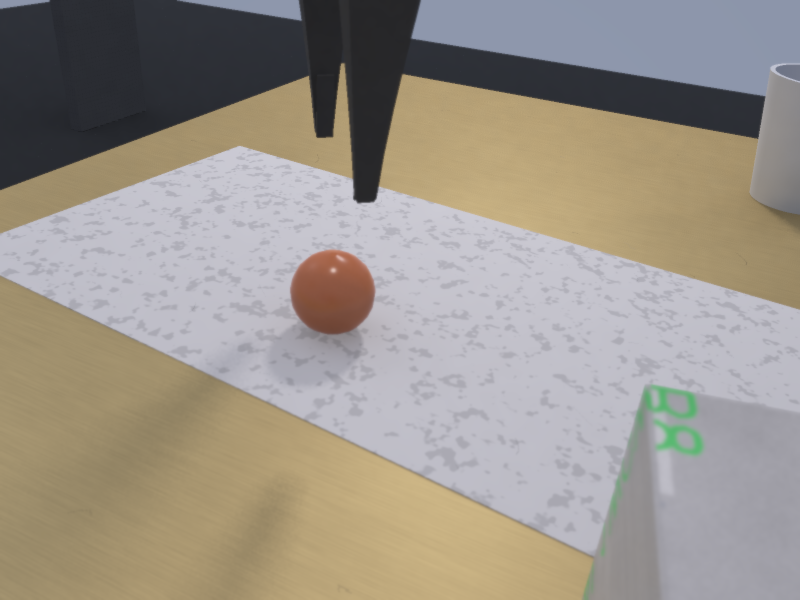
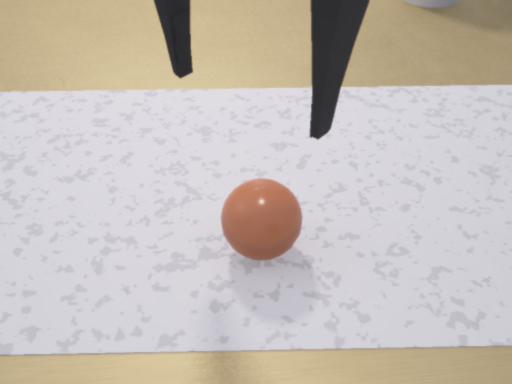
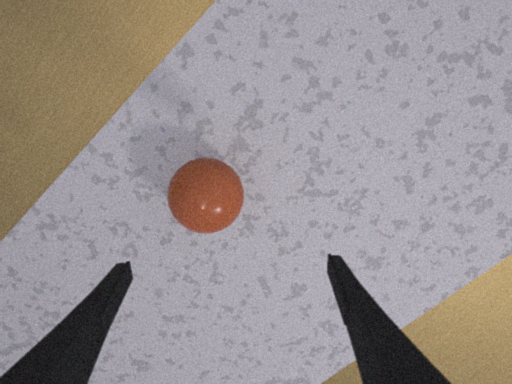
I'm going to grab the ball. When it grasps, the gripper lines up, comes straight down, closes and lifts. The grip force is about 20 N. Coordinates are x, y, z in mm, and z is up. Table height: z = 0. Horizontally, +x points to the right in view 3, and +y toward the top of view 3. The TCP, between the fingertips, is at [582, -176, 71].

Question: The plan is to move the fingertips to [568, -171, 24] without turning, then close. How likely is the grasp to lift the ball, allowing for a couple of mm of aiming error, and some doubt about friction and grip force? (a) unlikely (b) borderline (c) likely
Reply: b
